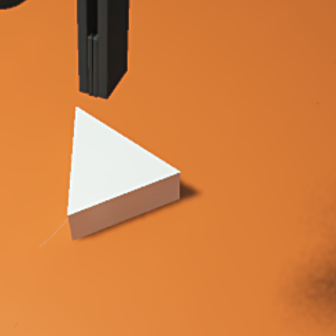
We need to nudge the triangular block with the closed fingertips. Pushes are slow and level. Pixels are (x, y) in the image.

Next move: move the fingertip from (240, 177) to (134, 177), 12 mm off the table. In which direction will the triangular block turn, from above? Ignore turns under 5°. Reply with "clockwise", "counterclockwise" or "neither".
clockwise
